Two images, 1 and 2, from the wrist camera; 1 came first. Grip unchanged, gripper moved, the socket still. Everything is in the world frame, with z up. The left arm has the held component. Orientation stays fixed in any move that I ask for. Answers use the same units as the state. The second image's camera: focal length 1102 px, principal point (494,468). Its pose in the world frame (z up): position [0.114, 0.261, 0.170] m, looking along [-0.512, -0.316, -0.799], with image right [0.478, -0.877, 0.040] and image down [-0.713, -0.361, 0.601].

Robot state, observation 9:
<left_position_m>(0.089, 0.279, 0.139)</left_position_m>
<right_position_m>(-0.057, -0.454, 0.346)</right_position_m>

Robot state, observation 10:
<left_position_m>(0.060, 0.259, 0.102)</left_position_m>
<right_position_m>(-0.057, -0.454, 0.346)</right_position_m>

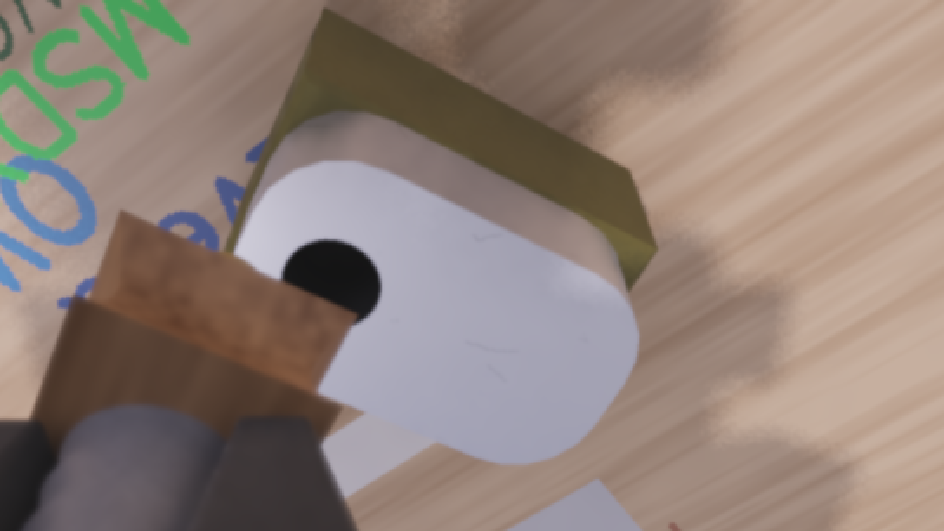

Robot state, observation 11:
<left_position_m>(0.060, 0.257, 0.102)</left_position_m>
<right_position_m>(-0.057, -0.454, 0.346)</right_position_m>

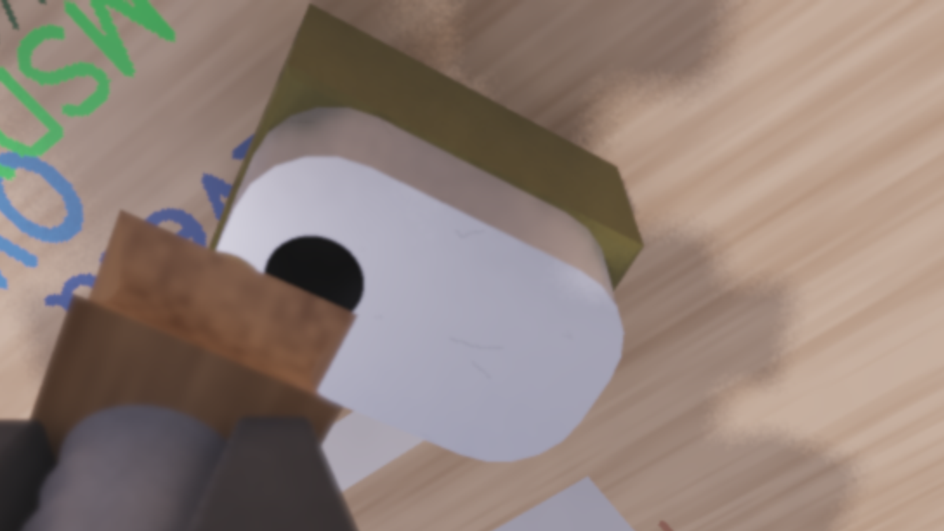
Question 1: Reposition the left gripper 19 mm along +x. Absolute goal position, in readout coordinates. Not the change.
(0.079, 0.257, 0.102)
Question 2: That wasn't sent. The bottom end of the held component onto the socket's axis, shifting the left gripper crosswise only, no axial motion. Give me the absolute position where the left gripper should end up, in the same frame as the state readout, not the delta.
(0.052, 0.246, 0.102)
